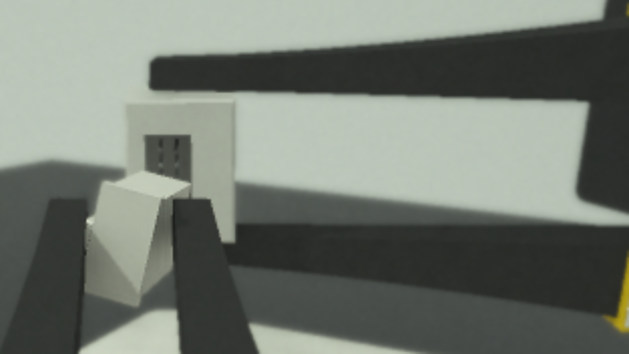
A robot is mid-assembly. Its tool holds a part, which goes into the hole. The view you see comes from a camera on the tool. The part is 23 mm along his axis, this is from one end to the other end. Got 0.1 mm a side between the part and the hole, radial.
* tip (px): (157, 220)
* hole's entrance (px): (168, 174)
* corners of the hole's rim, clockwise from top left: (144, 134), (191, 134), (191, 213), (145, 213)
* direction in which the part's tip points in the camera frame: [0.24, -0.16, 0.96]
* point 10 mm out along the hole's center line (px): (166, 188)
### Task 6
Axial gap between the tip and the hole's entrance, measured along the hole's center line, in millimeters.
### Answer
Hard to tell from nearly end-on: about 9 to 28 mm. A look from the side would help.
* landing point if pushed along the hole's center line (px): (161, 187)
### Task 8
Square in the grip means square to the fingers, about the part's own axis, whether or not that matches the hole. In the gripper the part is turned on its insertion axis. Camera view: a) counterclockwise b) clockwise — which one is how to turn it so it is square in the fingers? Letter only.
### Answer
a
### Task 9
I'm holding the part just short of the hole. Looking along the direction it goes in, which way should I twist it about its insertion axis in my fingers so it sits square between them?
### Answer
Counterclockwise
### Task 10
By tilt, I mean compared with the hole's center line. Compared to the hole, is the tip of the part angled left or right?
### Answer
Right.
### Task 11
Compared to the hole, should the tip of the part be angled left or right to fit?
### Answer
Left.
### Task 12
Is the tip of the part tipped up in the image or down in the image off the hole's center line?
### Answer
down
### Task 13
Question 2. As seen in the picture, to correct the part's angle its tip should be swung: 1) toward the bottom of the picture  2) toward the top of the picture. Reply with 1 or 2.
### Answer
2
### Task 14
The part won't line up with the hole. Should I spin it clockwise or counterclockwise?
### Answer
Spin it 13° counterclockwise.
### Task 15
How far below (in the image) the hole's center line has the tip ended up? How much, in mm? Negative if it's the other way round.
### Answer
2.4
